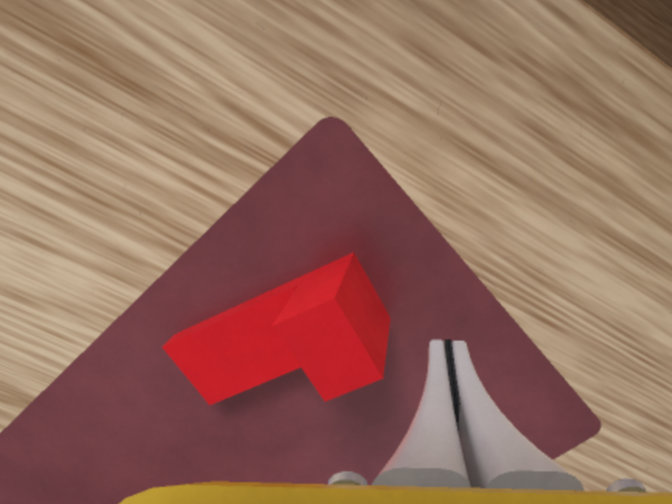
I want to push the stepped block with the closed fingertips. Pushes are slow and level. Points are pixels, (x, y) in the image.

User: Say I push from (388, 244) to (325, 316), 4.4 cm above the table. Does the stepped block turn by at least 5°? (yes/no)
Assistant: no
